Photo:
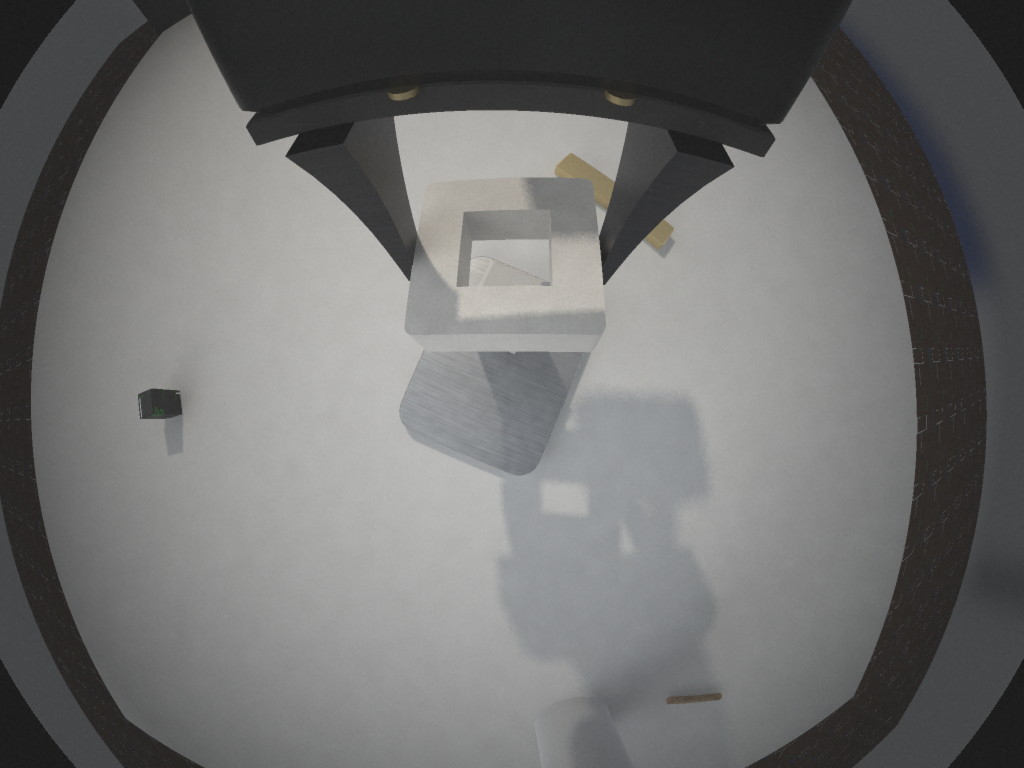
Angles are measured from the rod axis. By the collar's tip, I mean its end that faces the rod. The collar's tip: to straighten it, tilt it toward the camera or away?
Away, by 6°.
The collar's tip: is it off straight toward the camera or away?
Toward, by 6°.
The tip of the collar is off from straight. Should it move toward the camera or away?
away
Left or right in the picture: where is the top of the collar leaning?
Left
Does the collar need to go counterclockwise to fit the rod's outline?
No
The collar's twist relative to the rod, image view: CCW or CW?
CCW
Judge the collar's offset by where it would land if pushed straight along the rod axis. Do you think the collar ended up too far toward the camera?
Yes
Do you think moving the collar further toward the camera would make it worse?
Yes
